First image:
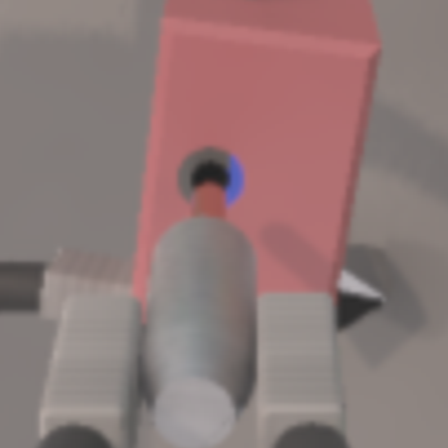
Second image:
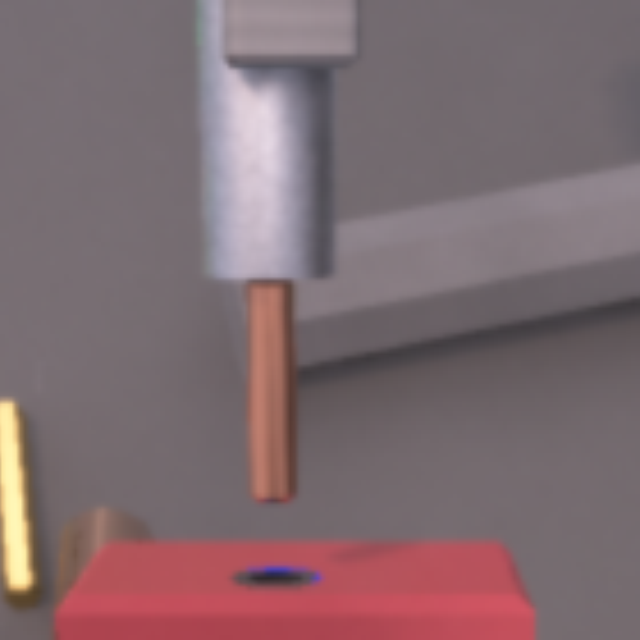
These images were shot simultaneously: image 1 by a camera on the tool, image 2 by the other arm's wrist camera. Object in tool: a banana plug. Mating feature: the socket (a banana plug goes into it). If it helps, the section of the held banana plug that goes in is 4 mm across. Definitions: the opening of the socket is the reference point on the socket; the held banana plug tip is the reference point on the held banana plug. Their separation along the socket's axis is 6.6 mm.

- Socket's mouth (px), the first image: (210, 179)
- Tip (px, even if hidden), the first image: (209, 199)
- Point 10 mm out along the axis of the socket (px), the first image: (208, 211)
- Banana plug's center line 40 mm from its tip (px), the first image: (197, 364)
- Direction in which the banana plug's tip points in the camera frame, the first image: [0.02, -0.47, 0.88]
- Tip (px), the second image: (273, 500)
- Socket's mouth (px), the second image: (275, 578)
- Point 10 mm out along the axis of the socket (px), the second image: (273, 459)
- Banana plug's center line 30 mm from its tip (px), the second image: (268, 113)
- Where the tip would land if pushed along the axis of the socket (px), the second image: (274, 578)
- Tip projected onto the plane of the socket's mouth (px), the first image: (210, 178)
